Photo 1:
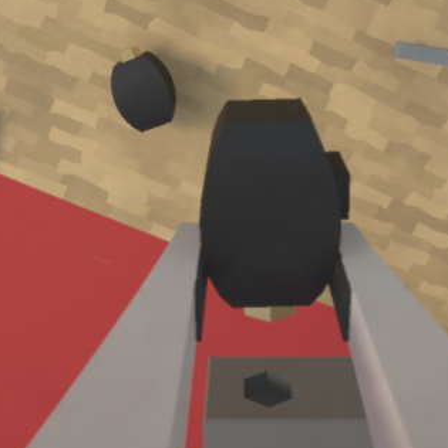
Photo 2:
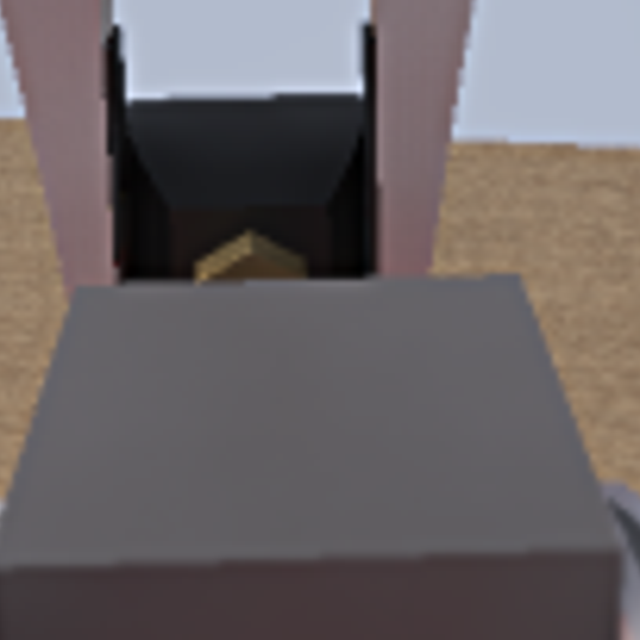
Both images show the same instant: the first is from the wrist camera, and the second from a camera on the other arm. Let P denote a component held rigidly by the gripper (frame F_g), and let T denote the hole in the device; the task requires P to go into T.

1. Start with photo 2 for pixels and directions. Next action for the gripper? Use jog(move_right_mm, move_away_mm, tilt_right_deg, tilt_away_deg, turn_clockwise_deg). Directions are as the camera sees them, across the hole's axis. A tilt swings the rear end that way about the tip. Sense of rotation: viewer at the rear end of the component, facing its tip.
jog(0.0, 0.0, 2, 0, 0)
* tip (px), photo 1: (269, 306)
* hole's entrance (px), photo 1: (268, 388)
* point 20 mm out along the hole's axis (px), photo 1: (269, 311)
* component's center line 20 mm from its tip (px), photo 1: (267, 222)
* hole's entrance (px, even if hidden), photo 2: (248, 390)
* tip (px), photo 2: (252, 308)
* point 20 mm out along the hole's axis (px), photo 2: (252, 311)
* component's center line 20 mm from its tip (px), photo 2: (249, 245)
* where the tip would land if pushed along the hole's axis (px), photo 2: (248, 390)
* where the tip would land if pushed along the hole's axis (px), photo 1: (268, 388)
